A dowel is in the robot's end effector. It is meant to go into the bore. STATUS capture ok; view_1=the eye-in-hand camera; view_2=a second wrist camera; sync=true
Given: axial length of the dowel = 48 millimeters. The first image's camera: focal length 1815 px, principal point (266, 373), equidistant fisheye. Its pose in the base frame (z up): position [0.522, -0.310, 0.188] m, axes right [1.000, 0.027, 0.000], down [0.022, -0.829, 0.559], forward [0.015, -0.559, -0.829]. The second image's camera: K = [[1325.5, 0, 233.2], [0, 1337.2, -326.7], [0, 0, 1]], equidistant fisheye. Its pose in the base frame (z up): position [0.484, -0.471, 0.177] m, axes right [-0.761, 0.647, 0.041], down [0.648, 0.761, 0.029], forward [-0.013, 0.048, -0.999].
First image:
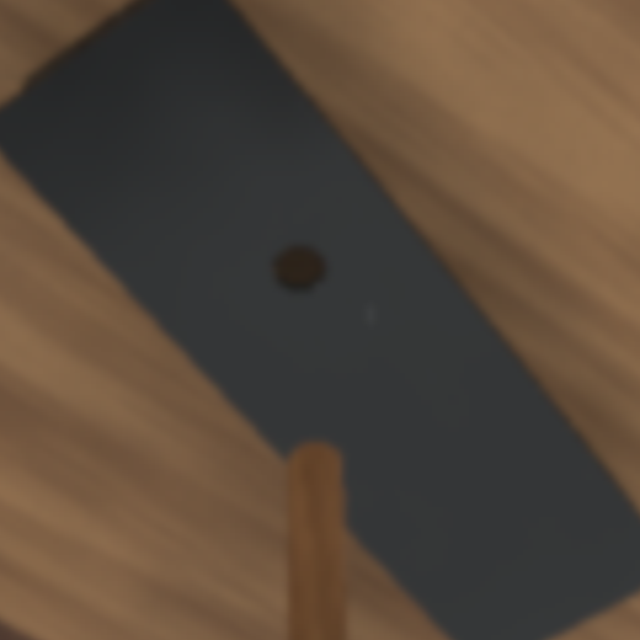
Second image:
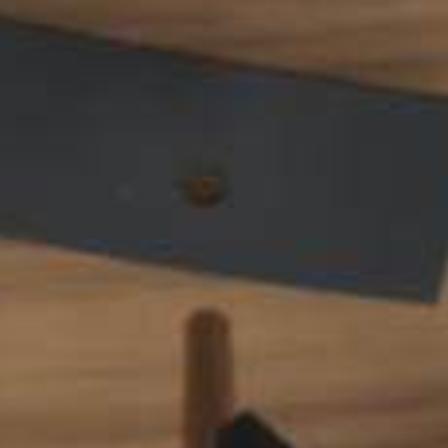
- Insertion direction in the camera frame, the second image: [-0.04, -0.03, 1.00]
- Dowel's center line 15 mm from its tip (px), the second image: (208, 398)
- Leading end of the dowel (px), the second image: (207, 329)
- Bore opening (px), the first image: (299, 269)
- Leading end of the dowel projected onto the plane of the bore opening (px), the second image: (201, 192)
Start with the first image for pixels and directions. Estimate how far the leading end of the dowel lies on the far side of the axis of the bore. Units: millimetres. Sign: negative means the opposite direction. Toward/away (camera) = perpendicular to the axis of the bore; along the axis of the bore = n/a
-0.5
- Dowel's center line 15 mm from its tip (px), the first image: (316, 569)
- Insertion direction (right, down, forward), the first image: [0.00, -0.56, 0.83]
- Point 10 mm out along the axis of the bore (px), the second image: (205, 216)
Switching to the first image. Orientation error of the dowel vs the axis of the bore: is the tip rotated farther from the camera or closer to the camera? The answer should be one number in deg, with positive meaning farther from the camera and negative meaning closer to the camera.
-2
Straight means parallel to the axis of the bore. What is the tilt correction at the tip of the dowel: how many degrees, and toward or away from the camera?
2° away from the camera
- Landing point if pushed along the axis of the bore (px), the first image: (307, 265)
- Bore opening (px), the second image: (204, 185)
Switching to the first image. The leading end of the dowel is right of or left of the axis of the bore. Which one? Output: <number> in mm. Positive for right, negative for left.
1.0
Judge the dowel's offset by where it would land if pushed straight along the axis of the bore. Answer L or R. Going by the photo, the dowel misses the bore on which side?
R
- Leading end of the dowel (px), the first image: (315, 463)
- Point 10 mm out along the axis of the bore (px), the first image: (300, 317)
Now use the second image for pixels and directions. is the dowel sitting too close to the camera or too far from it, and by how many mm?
too far from the camera, 1.0 mm
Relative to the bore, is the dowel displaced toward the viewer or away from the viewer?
Away from the viewer
